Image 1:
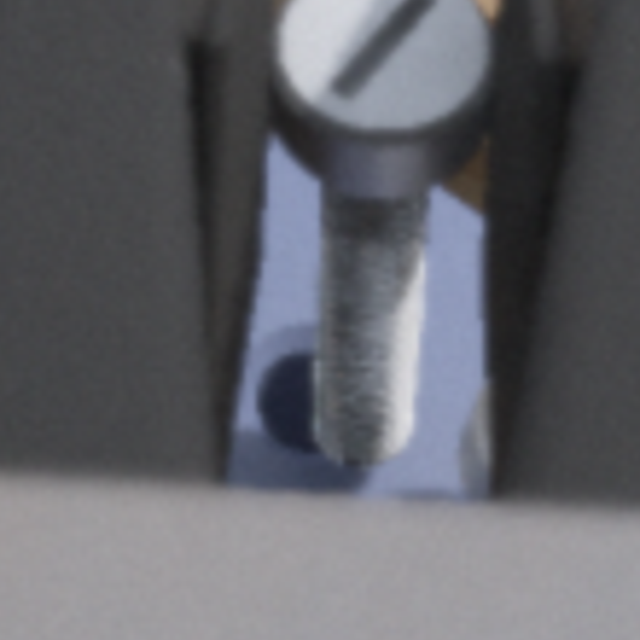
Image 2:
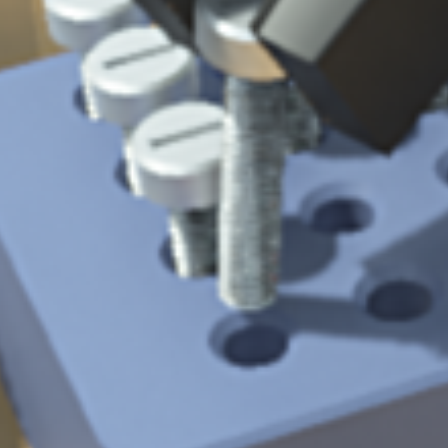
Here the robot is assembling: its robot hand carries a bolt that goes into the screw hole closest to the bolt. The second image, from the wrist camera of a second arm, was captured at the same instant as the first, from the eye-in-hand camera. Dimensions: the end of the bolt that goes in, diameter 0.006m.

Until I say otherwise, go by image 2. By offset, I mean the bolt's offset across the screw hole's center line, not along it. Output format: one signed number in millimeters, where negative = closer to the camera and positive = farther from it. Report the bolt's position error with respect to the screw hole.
4.2
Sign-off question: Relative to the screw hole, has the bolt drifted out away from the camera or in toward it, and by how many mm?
Out away from the camera, 4.2 mm
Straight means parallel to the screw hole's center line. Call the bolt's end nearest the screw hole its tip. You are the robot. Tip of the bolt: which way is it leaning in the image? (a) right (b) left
b
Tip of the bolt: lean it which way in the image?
Right
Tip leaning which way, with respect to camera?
Away from the camera.
